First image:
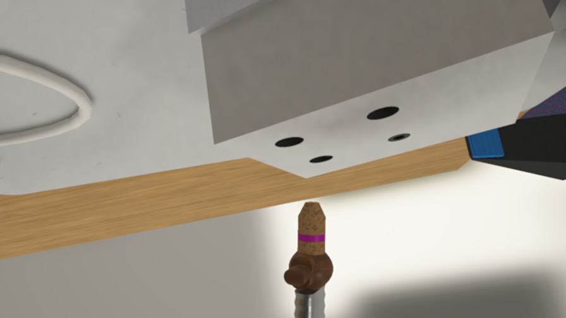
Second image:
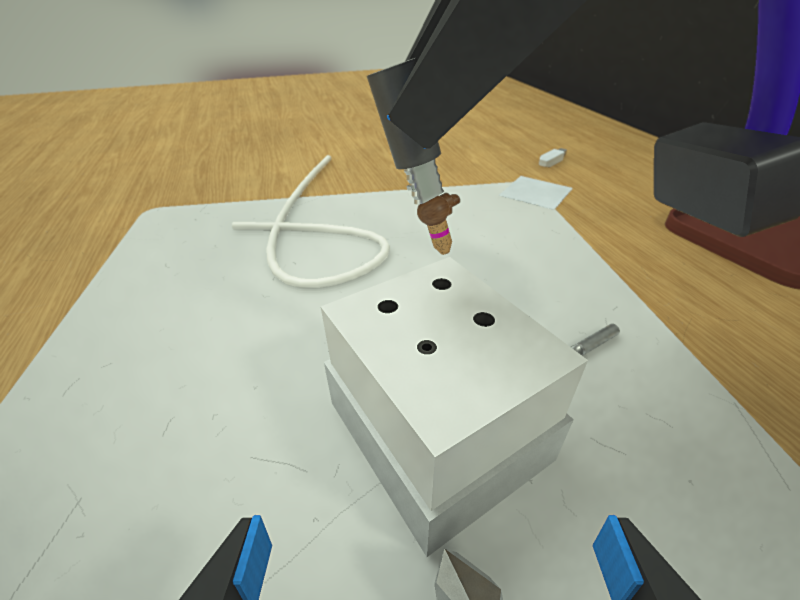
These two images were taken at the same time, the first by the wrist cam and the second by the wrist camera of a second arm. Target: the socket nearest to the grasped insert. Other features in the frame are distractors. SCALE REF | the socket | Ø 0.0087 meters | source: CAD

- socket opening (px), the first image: [289, 142]
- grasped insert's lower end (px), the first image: [312, 202]
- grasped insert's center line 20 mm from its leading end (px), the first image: [310, 273]
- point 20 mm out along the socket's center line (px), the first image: [301, 209]
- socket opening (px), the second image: [441, 284]
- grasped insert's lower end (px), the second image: [445, 252]
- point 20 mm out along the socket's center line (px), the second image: [444, 245]
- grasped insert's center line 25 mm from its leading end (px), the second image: [428, 194]
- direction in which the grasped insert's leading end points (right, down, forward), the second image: [0.30, 0.82, 0.49]
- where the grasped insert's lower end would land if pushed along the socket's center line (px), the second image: [442, 288]
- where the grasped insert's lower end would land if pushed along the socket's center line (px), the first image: [300, 140]
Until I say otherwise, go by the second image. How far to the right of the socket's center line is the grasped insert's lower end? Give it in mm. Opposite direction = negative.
0.6
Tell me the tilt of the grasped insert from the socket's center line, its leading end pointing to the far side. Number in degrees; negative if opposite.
-6
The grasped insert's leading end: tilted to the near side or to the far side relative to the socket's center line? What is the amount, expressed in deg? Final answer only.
6° to the near side
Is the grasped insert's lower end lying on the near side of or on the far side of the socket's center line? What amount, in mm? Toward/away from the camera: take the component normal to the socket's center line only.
3.2 mm to the near side
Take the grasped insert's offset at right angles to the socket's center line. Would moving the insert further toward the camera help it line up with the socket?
No
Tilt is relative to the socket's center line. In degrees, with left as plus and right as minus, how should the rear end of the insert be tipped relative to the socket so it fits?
-18°
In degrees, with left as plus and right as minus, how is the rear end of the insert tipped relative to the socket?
+18°
